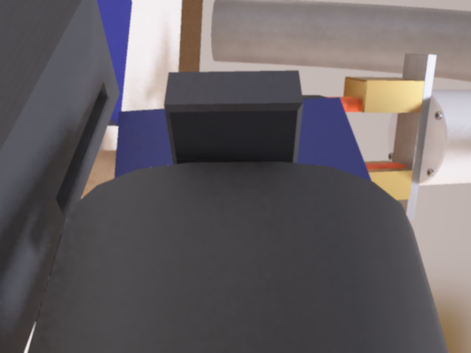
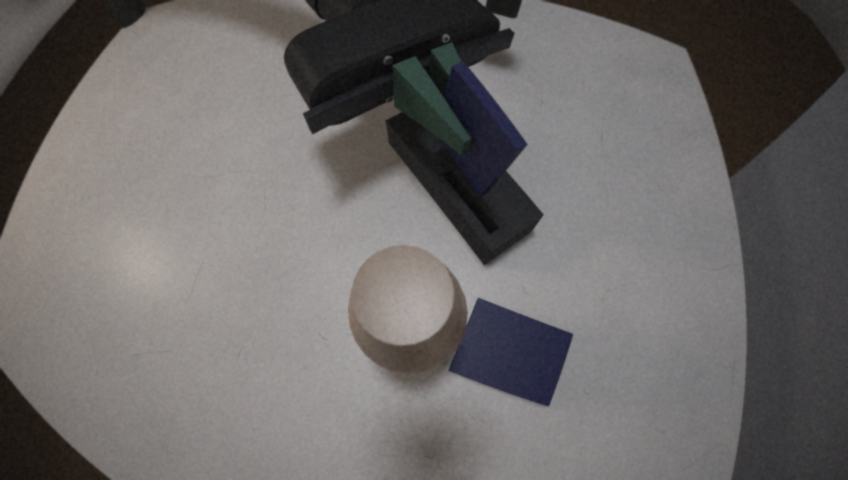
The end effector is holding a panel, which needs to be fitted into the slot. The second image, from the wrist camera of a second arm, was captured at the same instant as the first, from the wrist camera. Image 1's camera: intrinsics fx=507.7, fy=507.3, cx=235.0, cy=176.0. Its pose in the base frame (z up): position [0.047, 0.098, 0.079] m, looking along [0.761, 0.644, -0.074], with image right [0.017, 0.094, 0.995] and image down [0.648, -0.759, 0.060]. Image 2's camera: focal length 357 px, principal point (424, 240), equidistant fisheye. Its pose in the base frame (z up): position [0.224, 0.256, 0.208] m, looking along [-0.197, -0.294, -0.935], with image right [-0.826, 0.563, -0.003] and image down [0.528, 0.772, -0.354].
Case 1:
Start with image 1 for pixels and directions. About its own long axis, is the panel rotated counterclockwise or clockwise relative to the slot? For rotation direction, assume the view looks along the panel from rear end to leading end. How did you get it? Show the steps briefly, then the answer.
Across its leading end, its midline runs from (111, 255) to (120, 119)
Matched to the slot, that would run from (111, 257) to (120, 117)
So it's rolled about 2° clockwise
Answer: clockwise

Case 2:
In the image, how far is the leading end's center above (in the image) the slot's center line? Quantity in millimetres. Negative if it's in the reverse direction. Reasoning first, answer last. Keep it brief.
Leading end at (116, 179), slot at (86, 141)
Gap along the axis ≈ 14.0 mm
Pushed straight in, it lands at (62, 176)
Its miss has a component of 35.8 px down in the image
Scale that way ≈ 3.73 px/mm
Offset = 35.8 / 3.73 = 9.6 mm
Answer: -9.6

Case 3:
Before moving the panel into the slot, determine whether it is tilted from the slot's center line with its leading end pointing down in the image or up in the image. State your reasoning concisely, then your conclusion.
Leading end at (116, 179)
50 mm back along its center line: (312, 164)
If it were straight, that would be at (316, 191)
The difference has a component of 26.2 px up in the image
At about 3.97 px/mm, that's 26.2 / 3.97 = 6.6 mm
Its rear end leans asin(6.6 / 50) = 8° that way, so its leading end points down in the image
Answer: down

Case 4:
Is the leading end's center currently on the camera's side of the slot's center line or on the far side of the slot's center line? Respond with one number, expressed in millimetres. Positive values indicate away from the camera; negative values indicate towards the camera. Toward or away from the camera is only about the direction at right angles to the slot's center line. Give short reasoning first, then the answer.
Image 1: leading end at (116, 179), slot at (86, 141)
Image 2: leading end at (461, 161), slot at (470, 199)
Let g be the gap along the axis, d the offset away from image 1's camera, and s the offset downward in image 1
s ≈ 9.6 mm
In image 1 it looks 7.7 mm out along the axis: 0.93 g + 0.35 d - 0.01 s = 7.7
In image 2 it looks 19.7 mm out along the axis: 0.47 g - 0.88 d - 0.02 s = 19.7
Solving: g = 14.1 mm, d = -15.1 mm
Answer: -15.1

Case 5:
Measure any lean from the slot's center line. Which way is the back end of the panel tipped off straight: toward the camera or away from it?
The back end is tipped away from the camera.

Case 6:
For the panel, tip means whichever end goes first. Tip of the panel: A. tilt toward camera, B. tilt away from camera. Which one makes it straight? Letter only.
B
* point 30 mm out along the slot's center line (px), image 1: (191, 147)
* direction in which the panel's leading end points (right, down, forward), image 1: [-0.99, 0.07, -0.07]
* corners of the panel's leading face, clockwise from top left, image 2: (434, 132), (443, 128), (488, 192), (479, 197)
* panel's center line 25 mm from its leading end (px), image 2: (470, 142)
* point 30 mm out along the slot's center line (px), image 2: (476, 172)
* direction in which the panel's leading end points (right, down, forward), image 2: [-0.09, 0.18, 0.98]
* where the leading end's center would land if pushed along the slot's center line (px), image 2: (459, 174)

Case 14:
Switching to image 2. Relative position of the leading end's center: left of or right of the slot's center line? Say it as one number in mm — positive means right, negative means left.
-9.2
